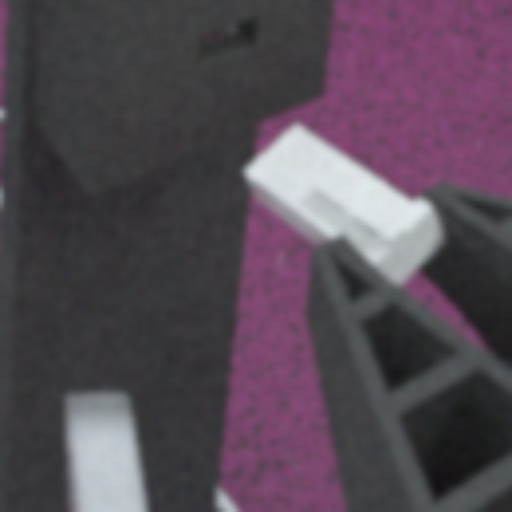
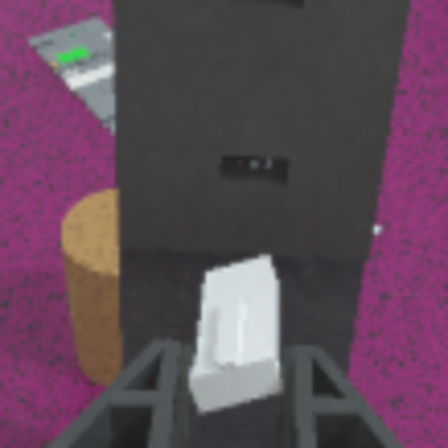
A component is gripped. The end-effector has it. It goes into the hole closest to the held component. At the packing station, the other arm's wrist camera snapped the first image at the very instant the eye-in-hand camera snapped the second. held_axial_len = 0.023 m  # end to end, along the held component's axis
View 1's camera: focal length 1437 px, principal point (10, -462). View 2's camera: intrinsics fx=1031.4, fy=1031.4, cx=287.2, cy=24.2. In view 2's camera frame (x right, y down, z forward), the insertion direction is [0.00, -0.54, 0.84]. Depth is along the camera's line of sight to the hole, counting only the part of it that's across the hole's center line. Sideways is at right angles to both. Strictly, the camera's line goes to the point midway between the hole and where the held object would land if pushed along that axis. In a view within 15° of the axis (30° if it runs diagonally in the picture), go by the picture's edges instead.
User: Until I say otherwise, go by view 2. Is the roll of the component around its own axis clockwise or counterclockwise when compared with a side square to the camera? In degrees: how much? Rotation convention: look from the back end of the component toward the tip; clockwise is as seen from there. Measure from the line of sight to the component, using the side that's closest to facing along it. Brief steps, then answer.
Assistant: Across its tip, its midline runs from (210, 284) to (273, 268)
Square to the camera, that would run from (209, 275) to (274, 277)
So it's rolled about 20° counterclockwise
Final answer: Counterclockwise, 20°
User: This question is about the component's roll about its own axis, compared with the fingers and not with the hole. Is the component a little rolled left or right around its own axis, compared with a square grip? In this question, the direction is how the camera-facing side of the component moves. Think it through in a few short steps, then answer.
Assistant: Across its tip, its midline runs from (210, 284) to (273, 268)
Square in the fingers, that would run from (209, 275) to (274, 277)
So it's rolled about 20° left
Final answer: Left
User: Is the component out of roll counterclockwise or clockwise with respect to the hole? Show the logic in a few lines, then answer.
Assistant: Across its tip, its midline runs from (210, 284) to (273, 268)
Matched to the hole, that would run from (209, 274) to (274, 278)
So it's rolled about 21° counterclockwise
Final answer: Counterclockwise
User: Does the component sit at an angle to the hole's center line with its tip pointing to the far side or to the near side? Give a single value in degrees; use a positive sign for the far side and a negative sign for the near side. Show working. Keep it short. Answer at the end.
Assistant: If it were straight, the component would be seen about 47° from end-on
It's seen about 33° from end-on
Its back end leans 47 - 33 = 14° to the near side, so its tip points to the far side
Final answer: 14
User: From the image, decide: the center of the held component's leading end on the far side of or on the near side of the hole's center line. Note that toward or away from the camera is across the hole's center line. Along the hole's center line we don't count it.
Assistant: Far side
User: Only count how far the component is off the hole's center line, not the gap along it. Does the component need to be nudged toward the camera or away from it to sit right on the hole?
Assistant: Toward it
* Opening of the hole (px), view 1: (227, 42)
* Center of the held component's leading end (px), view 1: (274, 159)
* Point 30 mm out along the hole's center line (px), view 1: (391, 202)
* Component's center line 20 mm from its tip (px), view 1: (389, 242)
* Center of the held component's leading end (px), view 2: (241, 276)
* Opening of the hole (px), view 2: (254, 170)
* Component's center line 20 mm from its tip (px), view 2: (237, 369)
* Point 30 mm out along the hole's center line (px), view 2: (247, 338)
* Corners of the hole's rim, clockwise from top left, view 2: (221, 155), (289, 158), (286, 186), (220, 182)
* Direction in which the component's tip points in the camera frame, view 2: [-0.01, -0.33, 0.94]
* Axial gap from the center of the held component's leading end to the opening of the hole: 11.9 mm
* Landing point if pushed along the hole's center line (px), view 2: (244, 216)
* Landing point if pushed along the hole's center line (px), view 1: (216, 99)
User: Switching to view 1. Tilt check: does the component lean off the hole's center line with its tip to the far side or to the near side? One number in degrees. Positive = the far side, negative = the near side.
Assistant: 11
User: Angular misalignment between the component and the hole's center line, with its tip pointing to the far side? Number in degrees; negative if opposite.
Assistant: 11
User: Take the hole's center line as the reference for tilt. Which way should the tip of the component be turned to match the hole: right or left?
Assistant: Right
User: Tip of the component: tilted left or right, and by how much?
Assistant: Left by 8°
